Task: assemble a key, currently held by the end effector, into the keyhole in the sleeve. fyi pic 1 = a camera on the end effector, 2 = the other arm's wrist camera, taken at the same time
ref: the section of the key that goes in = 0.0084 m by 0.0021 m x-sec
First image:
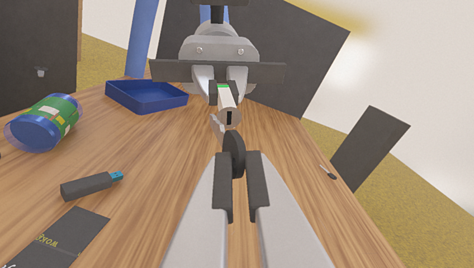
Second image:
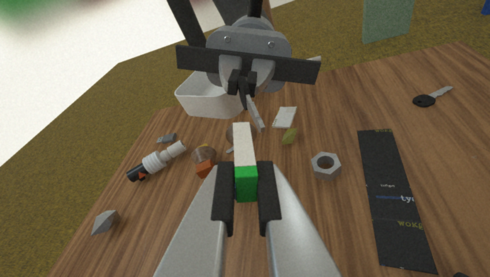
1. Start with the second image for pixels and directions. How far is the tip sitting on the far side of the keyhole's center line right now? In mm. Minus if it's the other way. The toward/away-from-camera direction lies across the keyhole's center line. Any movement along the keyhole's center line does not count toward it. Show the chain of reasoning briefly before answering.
The second image: tip at (263, 129), keyhole at (241, 134)
The first image: tip at (211, 116), keyhole at (229, 118)
Let g be the gap along the axis, d the offset away from the second image's camera, and s the offset to the right in the second image
s ≈ 10.2 mm
In the second image it looks 1.4 mm out along the axis: 0.6 g - 0.8 d + 0.07 s = 1.4
In the first image it looks -3.7 mm out along the axis: 0.54 g + 0.77 d - 0.34 s = -3.7
Solving: g = 0.4 mm, d = -0.6 mm
Answer: -0.6
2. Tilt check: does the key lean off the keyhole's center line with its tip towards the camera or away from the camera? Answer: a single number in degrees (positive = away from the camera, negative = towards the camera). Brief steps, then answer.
Tip at (263, 129)
30 mm back along its center line: (246, 97)
If it were straight, that would be at (255, 99)
The difference has a component of 4.4 px towards the camera
At about 1.59 px/mm, that's 4.4 / 1.59 = 2.8 mm
Its tail end leans asin(2.8 / 30) = 5° that way, so its tip points away from the camera
Answer: 5
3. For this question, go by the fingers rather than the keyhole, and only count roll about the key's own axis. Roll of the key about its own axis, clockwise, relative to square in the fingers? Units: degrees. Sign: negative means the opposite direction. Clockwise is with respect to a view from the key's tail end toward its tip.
11
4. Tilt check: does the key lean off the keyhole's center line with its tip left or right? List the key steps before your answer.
Tip at (263, 129)
30 mm back along its center line: (246, 97)
If it were straight, that would be at (255, 99)
The difference has a component of 8.9 px left
At about 1.76 px/mm, that's 8.9 / 1.76 = 5.1 mm
Its tail end leans asin(5.1 / 30) = 10° that way, so its tip points right
Answer: right
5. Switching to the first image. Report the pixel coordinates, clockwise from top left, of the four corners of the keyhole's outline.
(227, 111), (232, 110), (231, 124), (226, 125)
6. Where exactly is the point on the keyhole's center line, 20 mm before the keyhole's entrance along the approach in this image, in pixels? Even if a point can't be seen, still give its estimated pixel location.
(235, 139)
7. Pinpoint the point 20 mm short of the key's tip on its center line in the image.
(222, 135)
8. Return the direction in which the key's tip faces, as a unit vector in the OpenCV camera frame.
[-0.34, -0.51, 0.79]
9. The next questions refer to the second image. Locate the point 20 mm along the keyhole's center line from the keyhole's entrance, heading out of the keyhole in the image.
(239, 112)
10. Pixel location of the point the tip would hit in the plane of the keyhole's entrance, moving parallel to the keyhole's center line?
(263, 130)
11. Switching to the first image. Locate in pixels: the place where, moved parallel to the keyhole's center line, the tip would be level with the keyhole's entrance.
(211, 115)
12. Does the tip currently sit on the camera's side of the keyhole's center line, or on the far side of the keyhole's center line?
camera's side
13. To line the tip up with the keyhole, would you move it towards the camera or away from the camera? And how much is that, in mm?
3.9 mm away
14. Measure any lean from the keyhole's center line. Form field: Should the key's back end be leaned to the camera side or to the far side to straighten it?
The back end should be leaned 2° to the far side.
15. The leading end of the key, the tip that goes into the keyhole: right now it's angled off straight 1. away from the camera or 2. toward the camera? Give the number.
1
